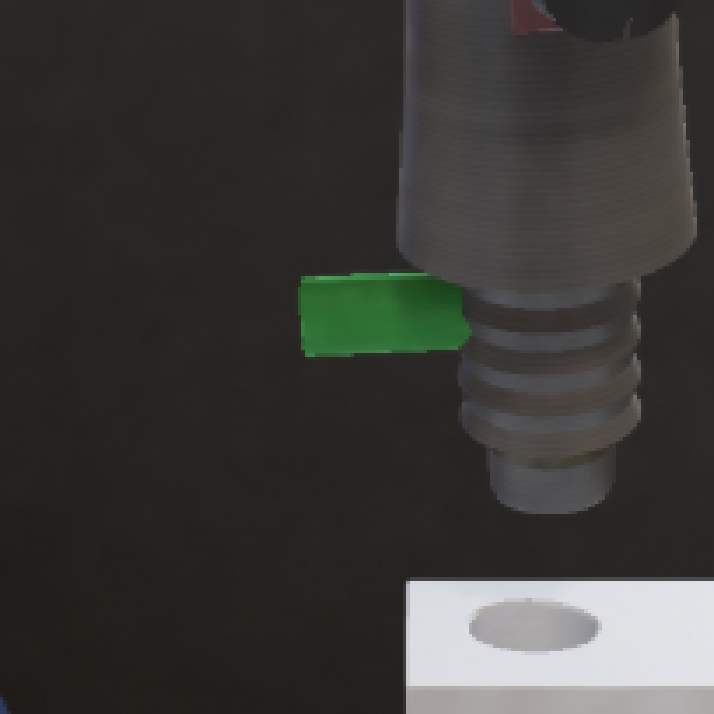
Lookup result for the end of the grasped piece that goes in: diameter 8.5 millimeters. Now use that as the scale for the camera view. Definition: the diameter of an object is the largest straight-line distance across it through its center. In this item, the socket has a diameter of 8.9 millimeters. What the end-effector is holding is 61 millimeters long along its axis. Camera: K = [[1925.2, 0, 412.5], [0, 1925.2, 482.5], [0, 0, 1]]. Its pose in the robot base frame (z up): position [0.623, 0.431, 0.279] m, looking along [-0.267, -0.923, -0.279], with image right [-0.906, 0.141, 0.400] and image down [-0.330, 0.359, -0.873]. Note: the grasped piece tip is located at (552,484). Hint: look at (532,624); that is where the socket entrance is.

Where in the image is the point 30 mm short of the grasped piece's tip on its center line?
(540,57)

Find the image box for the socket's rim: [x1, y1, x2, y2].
[468, 601, 597, 650]

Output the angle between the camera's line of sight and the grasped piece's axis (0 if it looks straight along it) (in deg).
59°

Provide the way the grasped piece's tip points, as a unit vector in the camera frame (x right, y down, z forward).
[0.06, 0.86, 0.51]

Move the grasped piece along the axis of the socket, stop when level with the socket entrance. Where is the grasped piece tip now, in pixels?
(548,614)

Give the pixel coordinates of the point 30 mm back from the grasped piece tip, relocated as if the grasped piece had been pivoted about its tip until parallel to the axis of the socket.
(562,34)

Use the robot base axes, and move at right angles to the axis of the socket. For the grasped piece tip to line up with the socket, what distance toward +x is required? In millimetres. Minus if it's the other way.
1.4

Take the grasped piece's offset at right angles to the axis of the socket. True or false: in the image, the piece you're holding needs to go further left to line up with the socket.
True

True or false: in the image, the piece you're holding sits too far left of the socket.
False

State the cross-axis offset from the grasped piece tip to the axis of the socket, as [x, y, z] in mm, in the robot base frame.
[1.4, 1.7, -0.5]

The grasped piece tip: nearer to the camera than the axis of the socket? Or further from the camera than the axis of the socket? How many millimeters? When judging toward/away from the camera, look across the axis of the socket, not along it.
Further, 1.9 mm

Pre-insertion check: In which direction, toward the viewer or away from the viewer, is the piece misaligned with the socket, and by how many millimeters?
Away from the viewer, 1.9 mm

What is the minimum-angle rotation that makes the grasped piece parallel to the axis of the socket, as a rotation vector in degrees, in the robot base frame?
[11, -5, -5]

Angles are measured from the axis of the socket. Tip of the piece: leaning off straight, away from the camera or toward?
Away

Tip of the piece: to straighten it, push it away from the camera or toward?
Toward
